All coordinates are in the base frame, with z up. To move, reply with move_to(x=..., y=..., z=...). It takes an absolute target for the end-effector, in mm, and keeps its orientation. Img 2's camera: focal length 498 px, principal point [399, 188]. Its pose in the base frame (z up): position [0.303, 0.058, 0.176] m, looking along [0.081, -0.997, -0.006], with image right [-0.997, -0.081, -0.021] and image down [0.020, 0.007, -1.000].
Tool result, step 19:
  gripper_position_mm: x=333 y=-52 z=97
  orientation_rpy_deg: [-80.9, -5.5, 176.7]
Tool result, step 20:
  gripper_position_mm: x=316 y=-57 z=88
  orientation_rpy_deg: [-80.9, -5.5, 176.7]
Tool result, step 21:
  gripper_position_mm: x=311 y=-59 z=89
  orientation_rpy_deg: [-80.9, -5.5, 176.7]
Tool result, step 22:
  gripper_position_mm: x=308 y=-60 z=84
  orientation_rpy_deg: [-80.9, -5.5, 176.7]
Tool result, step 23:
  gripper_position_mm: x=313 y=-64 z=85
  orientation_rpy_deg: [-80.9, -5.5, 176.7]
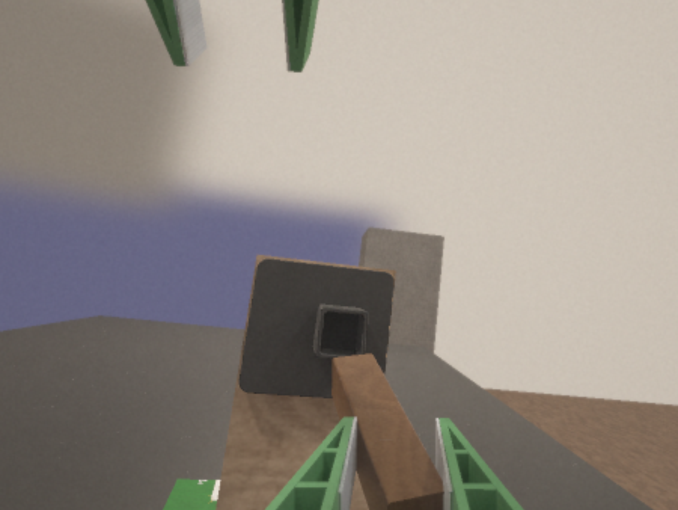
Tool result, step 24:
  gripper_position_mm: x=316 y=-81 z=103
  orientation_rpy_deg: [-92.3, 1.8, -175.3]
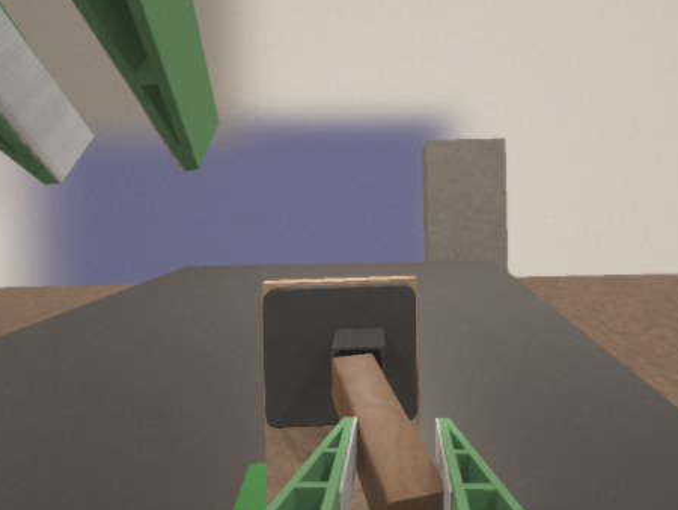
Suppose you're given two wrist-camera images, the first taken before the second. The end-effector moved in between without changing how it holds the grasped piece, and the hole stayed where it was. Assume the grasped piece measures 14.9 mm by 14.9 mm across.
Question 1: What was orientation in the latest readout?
[-92.3, 1.8, -175.3]
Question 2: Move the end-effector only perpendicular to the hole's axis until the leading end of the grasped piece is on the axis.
move_to(x=314, y=-81, z=102)
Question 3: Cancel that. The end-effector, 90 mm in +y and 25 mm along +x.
move_to(x=341, y=9, z=103)
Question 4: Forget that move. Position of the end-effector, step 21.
x=311 y=-59 z=89
